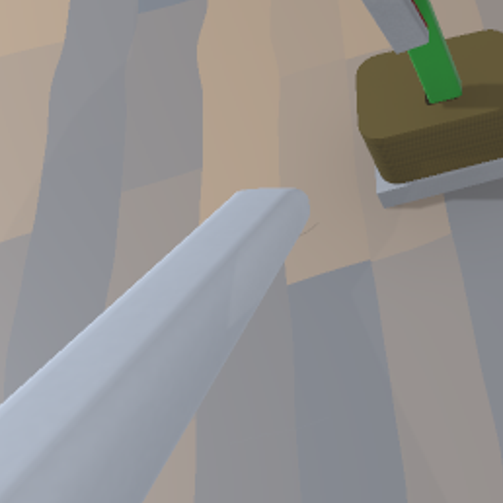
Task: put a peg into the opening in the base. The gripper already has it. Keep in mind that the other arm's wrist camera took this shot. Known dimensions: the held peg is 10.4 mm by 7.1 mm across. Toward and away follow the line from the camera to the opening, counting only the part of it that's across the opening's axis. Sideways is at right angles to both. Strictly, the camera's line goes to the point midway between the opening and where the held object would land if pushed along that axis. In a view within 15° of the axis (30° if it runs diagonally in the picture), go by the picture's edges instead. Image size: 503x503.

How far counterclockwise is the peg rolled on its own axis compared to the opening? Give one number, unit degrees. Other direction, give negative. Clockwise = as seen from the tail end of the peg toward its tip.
0
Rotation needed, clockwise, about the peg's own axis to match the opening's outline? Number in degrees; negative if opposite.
0
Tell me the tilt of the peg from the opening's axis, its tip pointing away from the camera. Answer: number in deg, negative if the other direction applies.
0
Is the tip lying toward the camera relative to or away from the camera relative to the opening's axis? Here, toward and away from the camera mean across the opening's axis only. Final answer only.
Toward
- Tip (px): (445, 91)
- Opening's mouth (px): (442, 92)
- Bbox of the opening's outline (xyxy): [423, 78, 461, 106]
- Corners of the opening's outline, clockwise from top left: (423, 87), (458, 78), (461, 97), (425, 106)
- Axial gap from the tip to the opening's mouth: 2.9 mm
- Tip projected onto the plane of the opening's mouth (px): (447, 96)
